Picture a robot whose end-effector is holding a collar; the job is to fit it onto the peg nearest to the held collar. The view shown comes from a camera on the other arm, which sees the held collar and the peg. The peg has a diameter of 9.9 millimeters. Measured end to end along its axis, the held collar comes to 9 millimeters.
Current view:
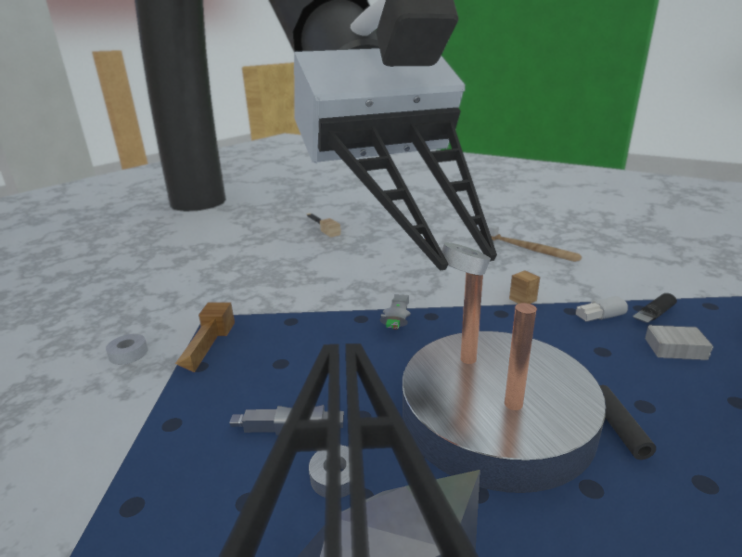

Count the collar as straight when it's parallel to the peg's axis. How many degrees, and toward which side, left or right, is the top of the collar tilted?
16 degrees, right

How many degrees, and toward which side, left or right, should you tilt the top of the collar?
16 degrees, left

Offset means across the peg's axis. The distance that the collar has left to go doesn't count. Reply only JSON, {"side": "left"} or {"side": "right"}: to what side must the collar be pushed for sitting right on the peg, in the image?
{"side": "right"}

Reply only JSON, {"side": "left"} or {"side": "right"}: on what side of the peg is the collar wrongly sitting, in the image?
{"side": "left"}

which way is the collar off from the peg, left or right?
left

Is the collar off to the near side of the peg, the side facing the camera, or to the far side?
near

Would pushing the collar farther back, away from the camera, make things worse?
No

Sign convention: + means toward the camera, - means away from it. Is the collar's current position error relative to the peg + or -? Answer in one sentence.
The error is +.

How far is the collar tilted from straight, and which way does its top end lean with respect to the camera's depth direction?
14 degrees, top end away from the camera

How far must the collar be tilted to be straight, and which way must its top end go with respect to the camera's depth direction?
14 degrees, top end toward the camera
